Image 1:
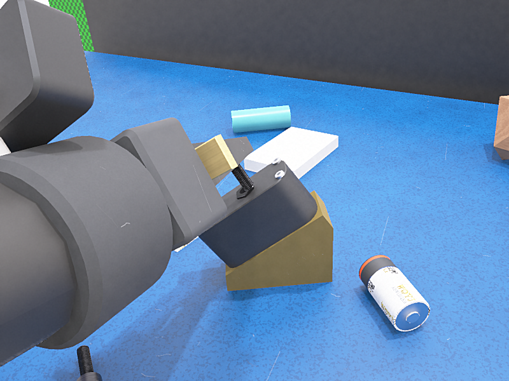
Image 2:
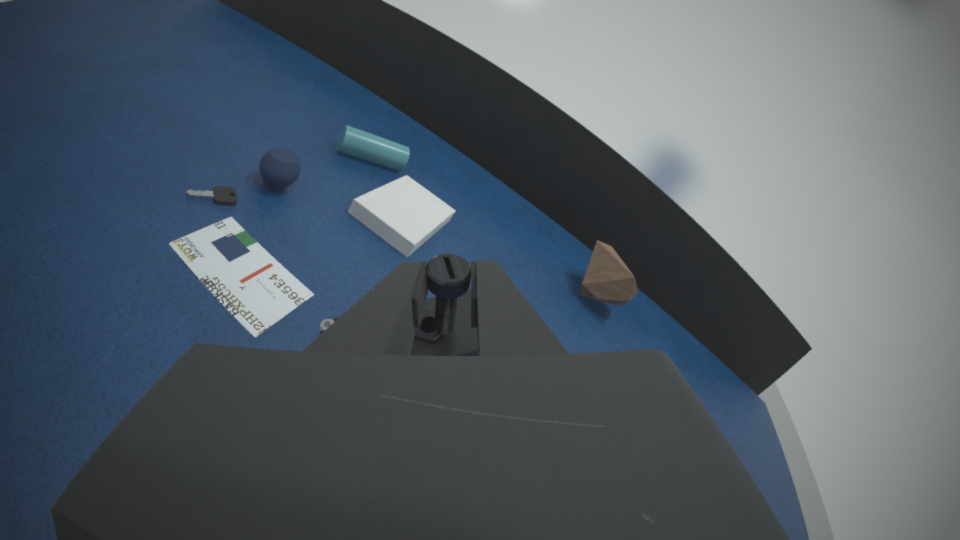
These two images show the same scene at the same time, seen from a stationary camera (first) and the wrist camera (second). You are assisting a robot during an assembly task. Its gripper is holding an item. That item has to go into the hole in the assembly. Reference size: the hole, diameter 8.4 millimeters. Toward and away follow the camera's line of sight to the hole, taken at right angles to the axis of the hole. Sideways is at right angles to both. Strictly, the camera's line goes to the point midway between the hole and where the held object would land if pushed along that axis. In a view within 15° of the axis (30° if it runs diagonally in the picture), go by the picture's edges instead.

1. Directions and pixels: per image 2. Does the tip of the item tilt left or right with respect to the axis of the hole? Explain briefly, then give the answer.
Tip at [443, 328]
30 mm back along its center line: [448, 276]
If it were straight, that would be at [439, 276]
The difference has a component of 9.1 px right
At about 2.93 px/mm, that's 9.1 / 2.93 = 3.1 mm
Its back end leans asin(3.1 / 30) = 6° that way, so its tip points left
Answer: Left
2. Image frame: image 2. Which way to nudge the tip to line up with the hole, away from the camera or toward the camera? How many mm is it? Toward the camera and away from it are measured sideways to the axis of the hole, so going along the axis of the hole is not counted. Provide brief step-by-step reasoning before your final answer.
Image 2: tip at [443, 328], hole at [429, 324]
Image 1: tip at [249, 187], hole at [244, 189]
Let g be the gap along the axis, d the offset away from image 2's camera, and s the offset to the right in image 2
s ≈ 5.8 mm
In image 2 it looks -2.4 mm out along the axis: 0.6 g + 0.8 d - 0.02 s = -2.4
In image 1 it looks -1.1 mm out along the axis: 0.91 g + 0.37 d - 0.17 s = -1.1
Solving: g = 1.5 mm, d = -4.0 mm
Answer: Away, 4.0 mm
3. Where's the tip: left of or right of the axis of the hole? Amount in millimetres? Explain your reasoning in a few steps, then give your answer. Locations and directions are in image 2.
Tip at [443, 328], hole at [429, 324]
Gap along the axis ≈ 1.5 mm
Pushed straight in, it lands at [444, 330]
Its miss has a component of 14.3 px right
Scale that way ≈ 2.47 px/mm
Offset = 14.3 / 2.47 = 5.8 mm
Answer: Right, 5.8 mm
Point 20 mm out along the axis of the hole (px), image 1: [226, 169]
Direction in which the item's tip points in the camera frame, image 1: [0.51, 0.72, 0.47]
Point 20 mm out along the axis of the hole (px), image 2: [424, 292]
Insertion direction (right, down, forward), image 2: [-0.02, 0.70, 0.71]
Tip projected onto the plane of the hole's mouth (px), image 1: [250, 188]
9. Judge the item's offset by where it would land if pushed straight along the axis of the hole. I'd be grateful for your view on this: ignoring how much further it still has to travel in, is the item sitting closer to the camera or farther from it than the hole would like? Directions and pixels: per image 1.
closer
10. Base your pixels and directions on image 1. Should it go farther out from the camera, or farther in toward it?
Farther out from the camera, 5.9 mm.
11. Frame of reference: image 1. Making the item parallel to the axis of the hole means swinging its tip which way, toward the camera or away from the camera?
Toward
